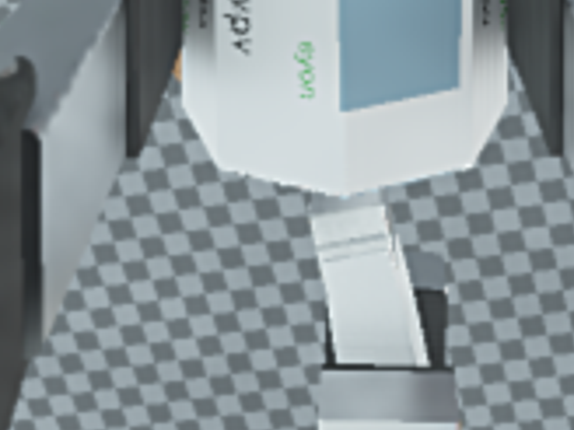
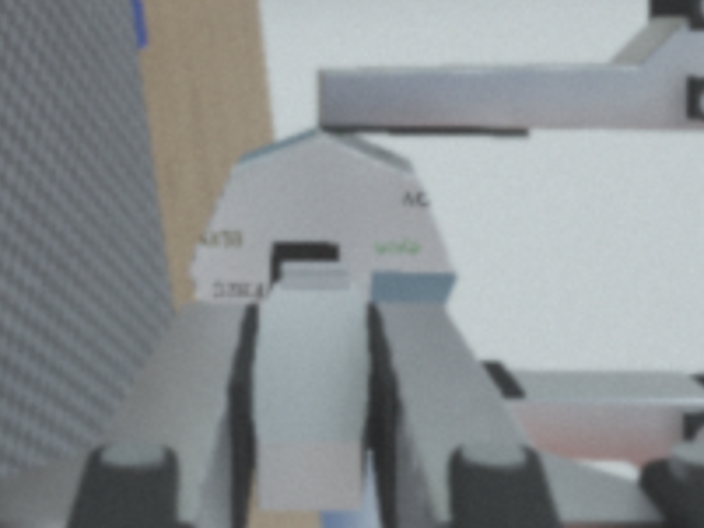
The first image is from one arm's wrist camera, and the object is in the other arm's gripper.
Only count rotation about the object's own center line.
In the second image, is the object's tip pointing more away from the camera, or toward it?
away

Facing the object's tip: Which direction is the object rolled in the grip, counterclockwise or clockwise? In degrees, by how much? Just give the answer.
0°

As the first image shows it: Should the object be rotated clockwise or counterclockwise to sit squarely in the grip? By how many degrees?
0°

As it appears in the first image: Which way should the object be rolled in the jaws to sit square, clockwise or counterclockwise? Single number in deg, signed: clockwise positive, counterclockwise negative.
0
